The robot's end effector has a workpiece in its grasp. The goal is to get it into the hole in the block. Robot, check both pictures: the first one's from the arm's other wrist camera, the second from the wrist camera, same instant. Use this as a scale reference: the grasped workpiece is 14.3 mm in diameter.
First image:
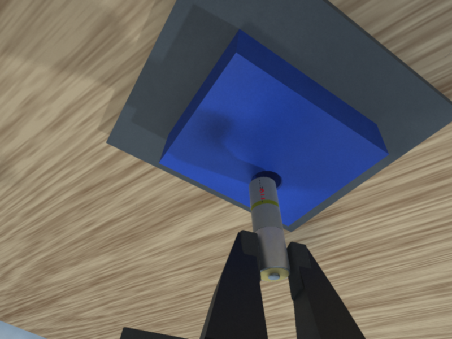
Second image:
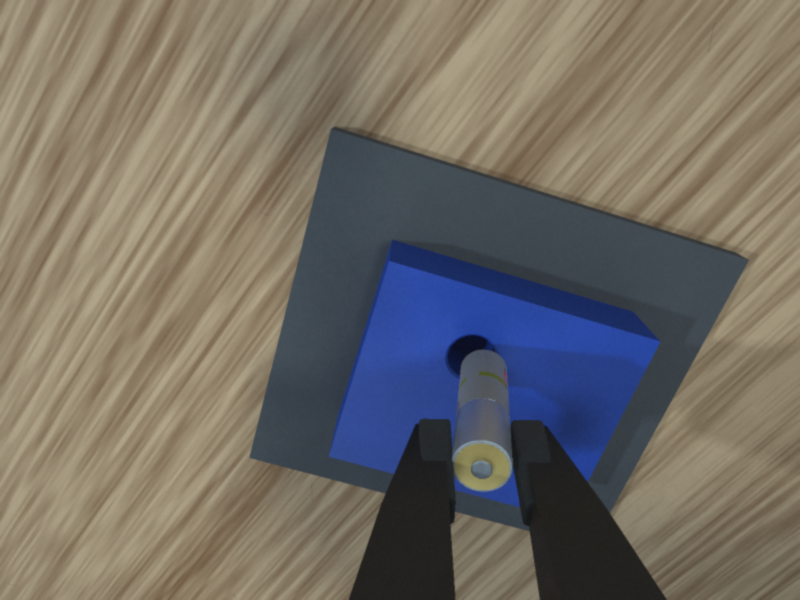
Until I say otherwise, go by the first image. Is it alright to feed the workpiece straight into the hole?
Not yet. Swing the workpiece's tail end 6° left and 3° towards the camera, pivoting on its tip. Shift the workpiece 3 mm right and 3 mm away from the camera. Then slide it straight in.
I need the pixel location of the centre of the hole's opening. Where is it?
[266, 182]
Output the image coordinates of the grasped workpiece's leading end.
[262, 185]
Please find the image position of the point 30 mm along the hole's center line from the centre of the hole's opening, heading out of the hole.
[267, 227]
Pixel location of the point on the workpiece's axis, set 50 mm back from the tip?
[273, 275]
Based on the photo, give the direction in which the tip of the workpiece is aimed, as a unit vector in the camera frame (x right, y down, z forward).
[-0.03, -0.73, 0.68]
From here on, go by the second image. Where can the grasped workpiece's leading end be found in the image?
[483, 369]
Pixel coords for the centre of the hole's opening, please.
[471, 358]
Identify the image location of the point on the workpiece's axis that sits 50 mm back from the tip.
[481, 467]
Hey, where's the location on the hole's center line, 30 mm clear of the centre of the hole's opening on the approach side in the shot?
[481, 408]
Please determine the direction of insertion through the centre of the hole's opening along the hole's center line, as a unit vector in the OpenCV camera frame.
[0.03, -0.36, 0.93]
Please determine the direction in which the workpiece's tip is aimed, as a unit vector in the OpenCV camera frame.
[0.14, -0.34, 0.93]
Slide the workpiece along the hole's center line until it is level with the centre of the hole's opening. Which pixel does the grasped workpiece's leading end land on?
[482, 362]
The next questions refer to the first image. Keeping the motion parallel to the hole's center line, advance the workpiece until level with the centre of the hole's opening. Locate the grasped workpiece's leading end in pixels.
[262, 178]
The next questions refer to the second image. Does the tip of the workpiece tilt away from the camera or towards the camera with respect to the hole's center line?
Away
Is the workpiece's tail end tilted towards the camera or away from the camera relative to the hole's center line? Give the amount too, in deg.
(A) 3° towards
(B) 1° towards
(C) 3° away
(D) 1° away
A
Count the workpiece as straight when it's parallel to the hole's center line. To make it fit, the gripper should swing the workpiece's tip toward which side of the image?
Left
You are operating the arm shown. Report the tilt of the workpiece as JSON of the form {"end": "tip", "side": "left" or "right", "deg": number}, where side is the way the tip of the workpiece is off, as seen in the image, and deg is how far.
{"end": "tip", "side": "right", "deg": 6}
